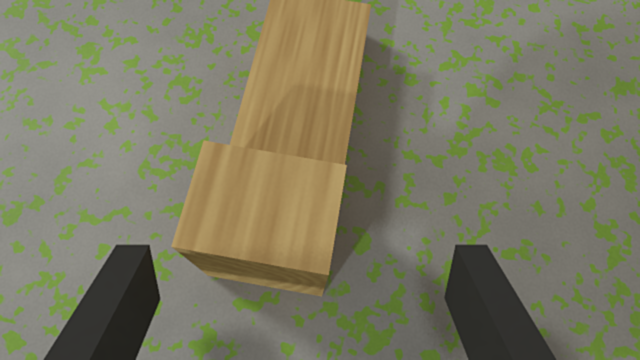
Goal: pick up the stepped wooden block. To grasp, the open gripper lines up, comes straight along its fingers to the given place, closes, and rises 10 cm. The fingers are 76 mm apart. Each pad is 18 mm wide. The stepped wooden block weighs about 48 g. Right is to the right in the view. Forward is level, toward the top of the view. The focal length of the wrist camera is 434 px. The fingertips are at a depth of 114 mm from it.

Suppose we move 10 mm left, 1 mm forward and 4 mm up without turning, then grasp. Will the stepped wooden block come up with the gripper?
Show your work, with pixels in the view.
Open fingertips: (111, 263) and (413, 262)
Their height above the table: 26 mm
Way in: clear.
The fingers overlap it by 12 mm from their tips.
Width at the pads: 36 mm
Once gripped, the pads press on it about 5° from head-on.
Weight: about 48 g
Center of mass: (288, 150)
The pads can hold that.
Answer: Yes.

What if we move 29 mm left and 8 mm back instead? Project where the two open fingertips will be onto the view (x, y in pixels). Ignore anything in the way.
(35, 300) and (339, 298)
